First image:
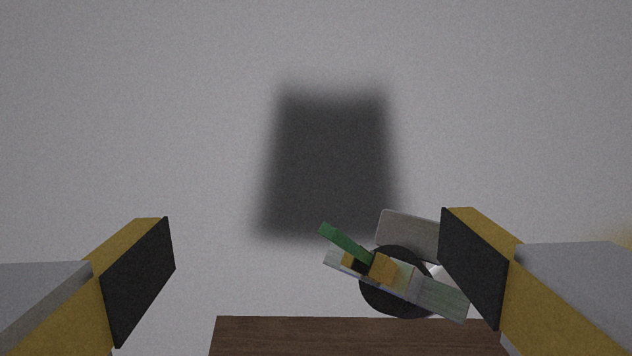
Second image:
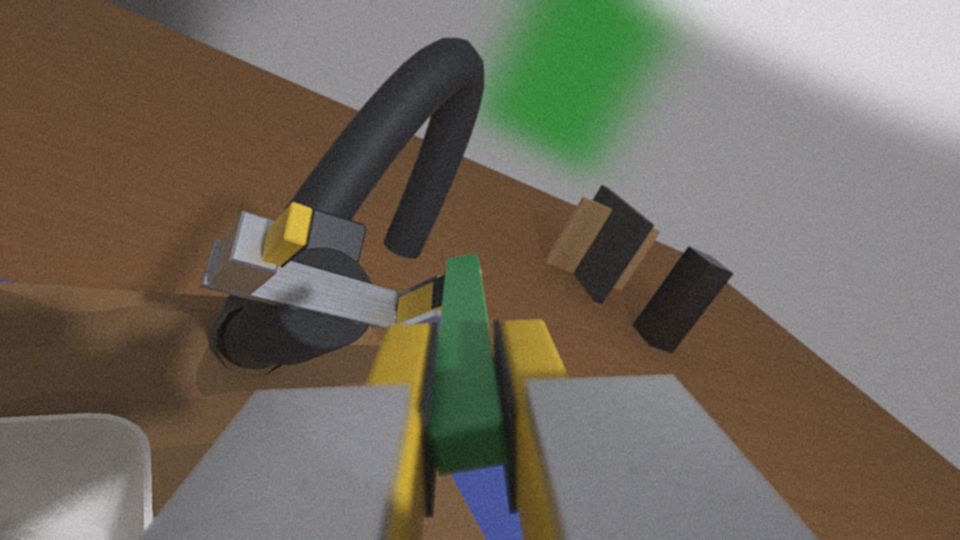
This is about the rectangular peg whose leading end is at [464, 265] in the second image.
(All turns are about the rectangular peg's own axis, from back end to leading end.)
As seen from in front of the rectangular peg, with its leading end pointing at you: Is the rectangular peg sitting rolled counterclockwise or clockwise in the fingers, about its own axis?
Clockwise
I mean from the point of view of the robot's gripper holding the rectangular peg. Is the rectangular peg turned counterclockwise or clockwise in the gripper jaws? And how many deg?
Counterclockwise, 9 deg
